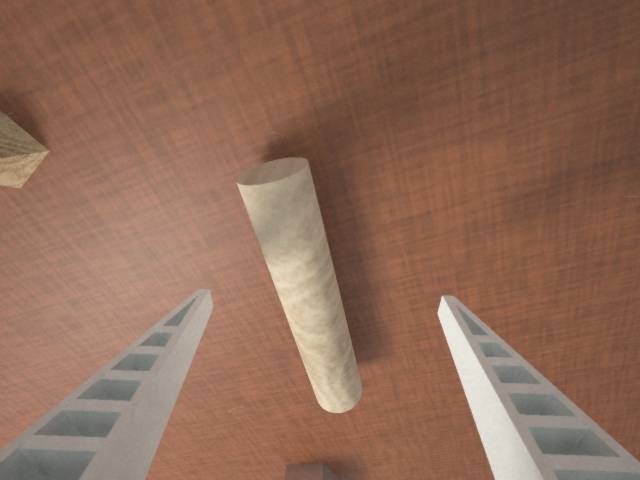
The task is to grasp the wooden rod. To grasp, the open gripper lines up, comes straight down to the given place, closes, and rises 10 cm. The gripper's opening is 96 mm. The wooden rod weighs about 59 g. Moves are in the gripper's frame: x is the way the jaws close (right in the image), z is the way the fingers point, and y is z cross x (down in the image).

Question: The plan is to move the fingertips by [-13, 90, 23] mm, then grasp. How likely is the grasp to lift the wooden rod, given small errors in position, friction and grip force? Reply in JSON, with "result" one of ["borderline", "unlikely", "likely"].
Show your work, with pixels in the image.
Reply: Open fingertips: [227, 380] and [378, 385]
Their height above the table: 12 mm
Way in: clear.
The fingers overlap it by 17 mm from their tips.
Width at the pads: 30 mm
Once gripped, the pads press on it head-on.
Weight: about 59 g
Center of mass: [313, 304], 70 mm horizontally from the middle of where it's gripped
The pads can hold that.
Answer: {"result": "likely"}
